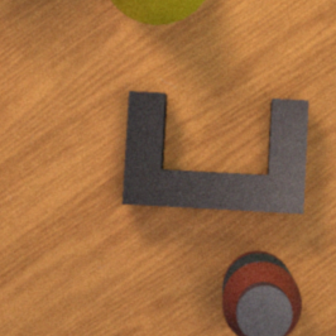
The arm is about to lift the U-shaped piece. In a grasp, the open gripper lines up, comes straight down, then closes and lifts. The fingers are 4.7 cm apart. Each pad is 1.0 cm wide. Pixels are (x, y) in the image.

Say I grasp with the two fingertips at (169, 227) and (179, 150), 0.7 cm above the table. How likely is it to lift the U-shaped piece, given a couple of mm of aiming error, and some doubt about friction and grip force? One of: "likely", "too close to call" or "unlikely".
likely
